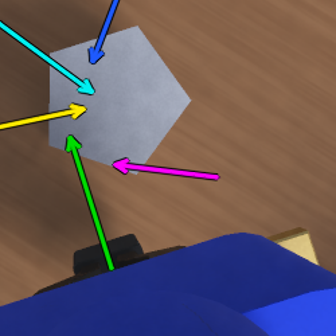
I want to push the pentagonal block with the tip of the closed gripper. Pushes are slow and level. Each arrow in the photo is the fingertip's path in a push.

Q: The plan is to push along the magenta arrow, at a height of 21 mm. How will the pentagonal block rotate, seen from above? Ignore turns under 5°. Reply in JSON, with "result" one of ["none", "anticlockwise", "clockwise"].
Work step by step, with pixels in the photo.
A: The push goes from (216, 177) to (115, 164).
In the photo, it goes mostly left.
The center of mass is at (110, 102).
The push's line passes below the center of mass.
Pushing left, below the center of mass, turns it clockwise.
Answer: {"result": "clockwise"}
